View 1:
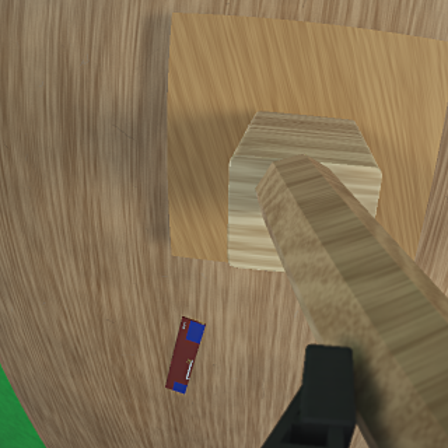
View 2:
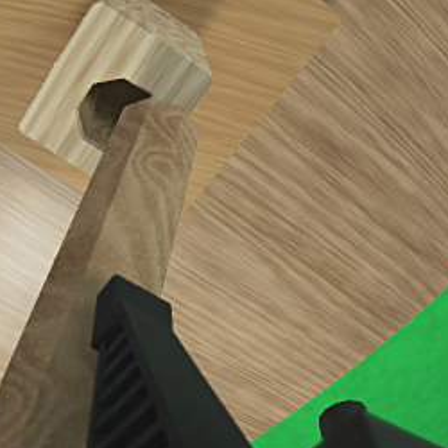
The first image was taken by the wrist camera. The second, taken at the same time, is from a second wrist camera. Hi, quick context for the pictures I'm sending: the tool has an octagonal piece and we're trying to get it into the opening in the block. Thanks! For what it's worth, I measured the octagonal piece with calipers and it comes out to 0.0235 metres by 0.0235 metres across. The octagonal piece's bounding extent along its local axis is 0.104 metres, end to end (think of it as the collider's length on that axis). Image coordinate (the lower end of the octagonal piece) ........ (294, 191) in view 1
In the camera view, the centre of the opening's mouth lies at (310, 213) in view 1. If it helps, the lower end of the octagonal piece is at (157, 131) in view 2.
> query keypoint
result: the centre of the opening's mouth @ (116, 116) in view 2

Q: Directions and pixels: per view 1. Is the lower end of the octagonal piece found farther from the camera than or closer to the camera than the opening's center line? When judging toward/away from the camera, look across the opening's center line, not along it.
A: Closer
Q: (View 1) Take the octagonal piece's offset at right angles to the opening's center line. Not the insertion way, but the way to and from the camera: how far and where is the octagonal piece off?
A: 12.2 mm too close to the camera
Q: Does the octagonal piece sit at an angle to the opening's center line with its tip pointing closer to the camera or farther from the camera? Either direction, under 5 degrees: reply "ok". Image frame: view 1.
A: ok
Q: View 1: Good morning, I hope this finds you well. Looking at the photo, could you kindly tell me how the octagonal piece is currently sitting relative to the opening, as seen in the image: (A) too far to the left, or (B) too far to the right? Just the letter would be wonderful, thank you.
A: A
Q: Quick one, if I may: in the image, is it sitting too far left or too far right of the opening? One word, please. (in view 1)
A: left
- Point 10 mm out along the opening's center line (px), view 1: (311, 227)
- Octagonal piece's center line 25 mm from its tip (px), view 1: (320, 231)
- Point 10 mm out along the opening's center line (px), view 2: (113, 127)
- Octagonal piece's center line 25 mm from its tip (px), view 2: (139, 184)
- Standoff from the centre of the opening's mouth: 9.3 mm
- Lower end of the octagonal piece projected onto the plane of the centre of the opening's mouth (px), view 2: (157, 121)
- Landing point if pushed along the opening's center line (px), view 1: (295, 180)
